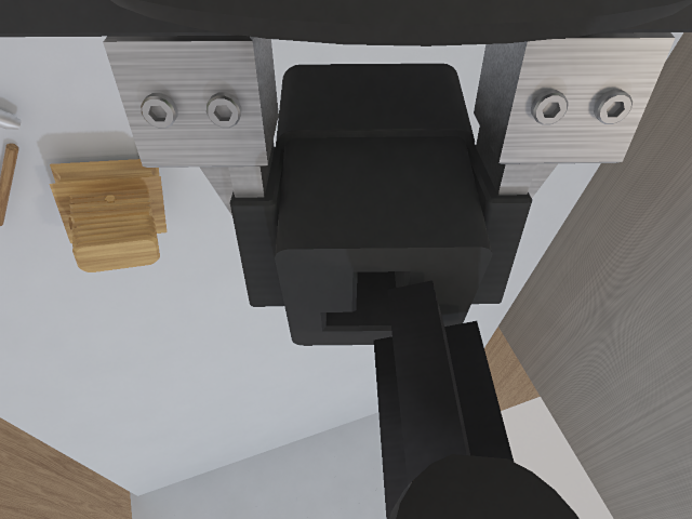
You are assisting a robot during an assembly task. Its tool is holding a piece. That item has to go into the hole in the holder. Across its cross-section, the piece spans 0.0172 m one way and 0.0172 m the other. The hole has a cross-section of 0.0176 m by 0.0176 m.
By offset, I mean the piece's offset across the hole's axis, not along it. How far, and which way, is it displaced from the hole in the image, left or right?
6.5 mm right

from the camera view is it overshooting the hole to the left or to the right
to the right

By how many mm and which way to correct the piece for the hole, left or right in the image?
6.5 mm left

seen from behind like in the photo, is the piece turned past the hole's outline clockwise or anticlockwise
anticlockwise

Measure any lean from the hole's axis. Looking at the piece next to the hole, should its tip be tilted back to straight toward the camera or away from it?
Its tip should be tilted back toward the camera.

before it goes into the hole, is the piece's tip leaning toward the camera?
no
